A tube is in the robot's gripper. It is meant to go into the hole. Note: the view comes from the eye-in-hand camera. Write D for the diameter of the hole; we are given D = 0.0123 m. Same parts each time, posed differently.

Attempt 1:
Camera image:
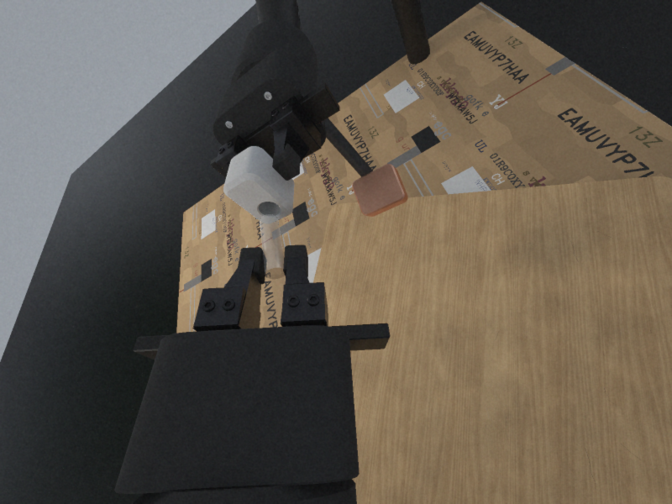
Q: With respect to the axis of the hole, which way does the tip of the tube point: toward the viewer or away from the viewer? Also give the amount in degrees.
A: 4° away
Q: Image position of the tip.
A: (268, 220)

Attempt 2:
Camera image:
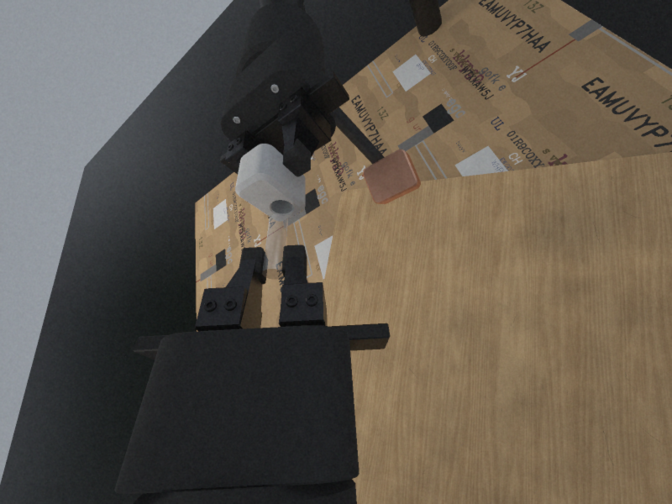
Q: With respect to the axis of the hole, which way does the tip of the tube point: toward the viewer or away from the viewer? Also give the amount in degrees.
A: 4° away
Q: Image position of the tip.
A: (278, 218)

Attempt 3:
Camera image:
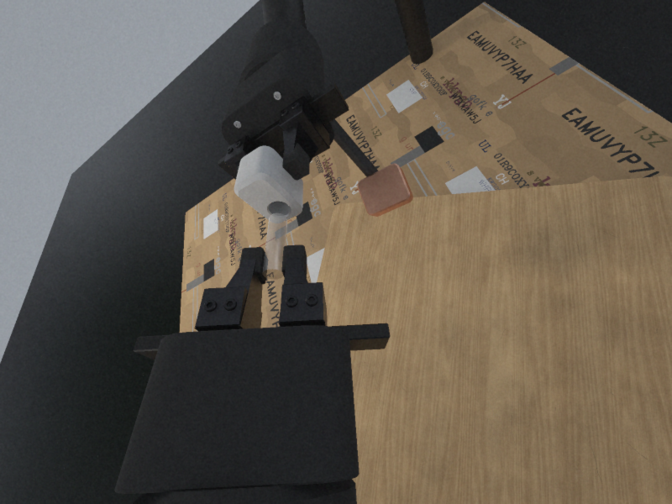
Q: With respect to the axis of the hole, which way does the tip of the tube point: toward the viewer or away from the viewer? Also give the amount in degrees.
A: 0°
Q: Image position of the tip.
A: (278, 218)

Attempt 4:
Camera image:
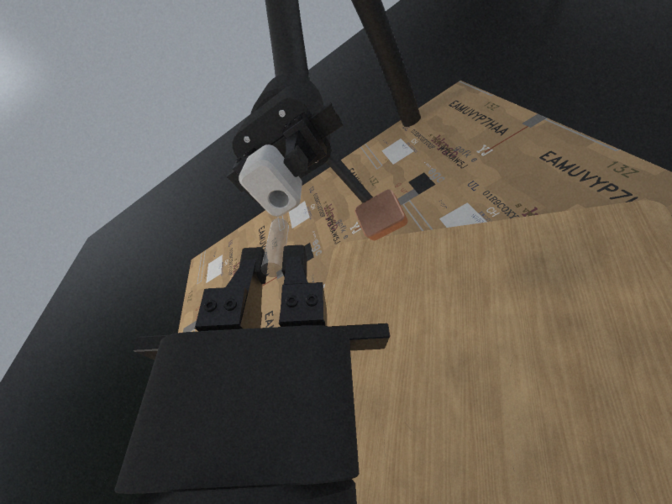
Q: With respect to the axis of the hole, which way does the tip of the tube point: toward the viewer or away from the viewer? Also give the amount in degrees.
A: 0°
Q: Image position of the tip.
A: (280, 225)

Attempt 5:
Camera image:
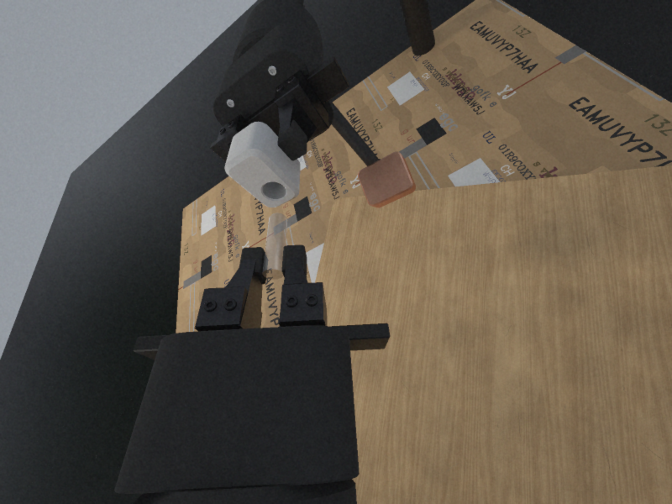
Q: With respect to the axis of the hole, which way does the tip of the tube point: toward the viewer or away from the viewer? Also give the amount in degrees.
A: 0°
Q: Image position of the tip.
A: (278, 218)

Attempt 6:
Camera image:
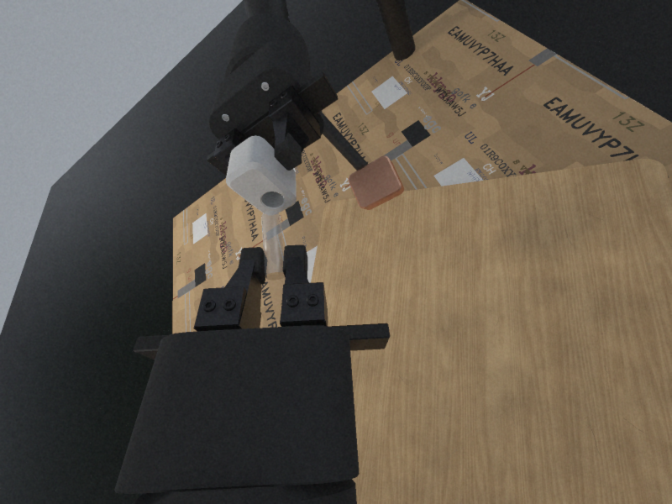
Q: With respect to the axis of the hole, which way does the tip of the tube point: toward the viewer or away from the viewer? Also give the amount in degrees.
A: 8° toward
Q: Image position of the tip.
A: (270, 215)

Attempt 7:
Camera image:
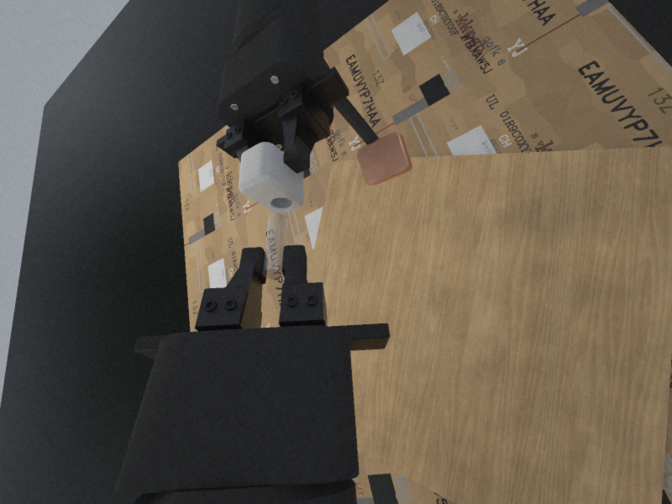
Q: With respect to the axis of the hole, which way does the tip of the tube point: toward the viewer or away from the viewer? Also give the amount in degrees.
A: 12° away
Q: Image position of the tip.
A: (278, 218)

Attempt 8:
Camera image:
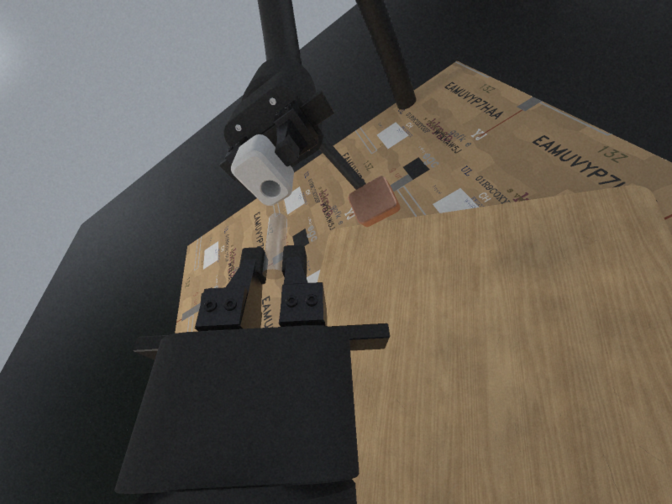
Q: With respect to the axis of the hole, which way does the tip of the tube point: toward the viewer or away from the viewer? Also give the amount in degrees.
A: 10° toward
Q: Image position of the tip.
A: (278, 218)
